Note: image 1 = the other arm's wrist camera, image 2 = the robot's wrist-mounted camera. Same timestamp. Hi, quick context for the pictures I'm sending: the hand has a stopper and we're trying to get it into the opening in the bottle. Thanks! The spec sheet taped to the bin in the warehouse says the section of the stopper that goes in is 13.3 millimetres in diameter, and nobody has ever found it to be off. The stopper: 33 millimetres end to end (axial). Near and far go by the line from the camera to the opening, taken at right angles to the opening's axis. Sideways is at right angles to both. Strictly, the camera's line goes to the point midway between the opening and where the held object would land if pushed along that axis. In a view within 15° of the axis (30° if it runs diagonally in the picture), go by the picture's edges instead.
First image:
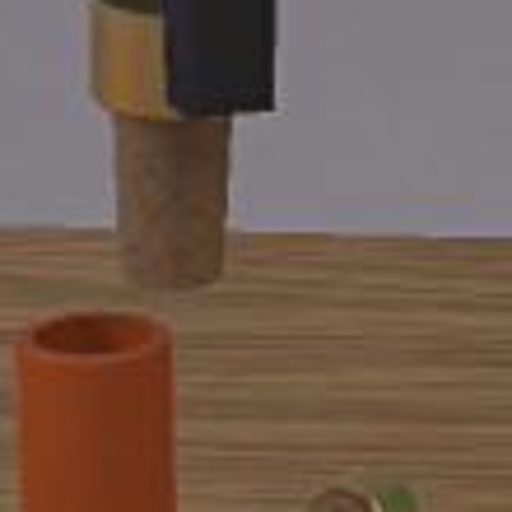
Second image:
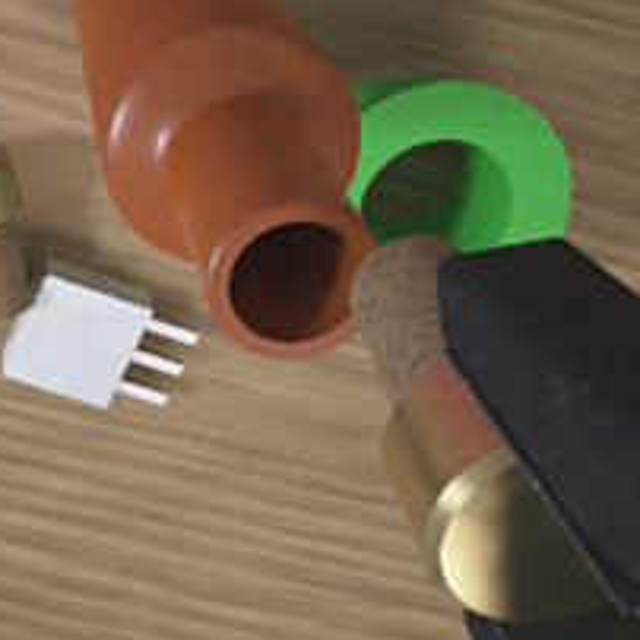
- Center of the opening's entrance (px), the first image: (92, 334)
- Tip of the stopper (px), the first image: (171, 271)
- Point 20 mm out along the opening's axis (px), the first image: (87, 165)
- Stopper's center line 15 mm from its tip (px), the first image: (172, 148)
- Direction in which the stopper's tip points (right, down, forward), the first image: [-0.03, 0.92, 0.40]
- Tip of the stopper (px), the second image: (411, 288)
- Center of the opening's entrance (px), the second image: (296, 283)
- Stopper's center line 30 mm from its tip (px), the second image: (541, 509)
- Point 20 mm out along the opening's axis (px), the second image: (348, 391)
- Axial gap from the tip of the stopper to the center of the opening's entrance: 6.3 mm
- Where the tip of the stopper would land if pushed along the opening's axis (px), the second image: (392, 259)
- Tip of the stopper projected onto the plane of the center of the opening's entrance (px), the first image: (172, 322)
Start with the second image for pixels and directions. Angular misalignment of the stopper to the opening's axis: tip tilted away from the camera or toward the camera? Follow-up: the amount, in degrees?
Toward, 4.6°
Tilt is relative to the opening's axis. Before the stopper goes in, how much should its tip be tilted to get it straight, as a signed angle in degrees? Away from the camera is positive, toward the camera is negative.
+4.6°
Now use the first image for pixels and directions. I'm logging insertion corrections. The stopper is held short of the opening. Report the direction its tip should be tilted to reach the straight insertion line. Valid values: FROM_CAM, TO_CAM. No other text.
TO_CAM
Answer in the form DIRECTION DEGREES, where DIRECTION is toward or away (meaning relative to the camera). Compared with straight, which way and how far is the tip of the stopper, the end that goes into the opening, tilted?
away 4.8
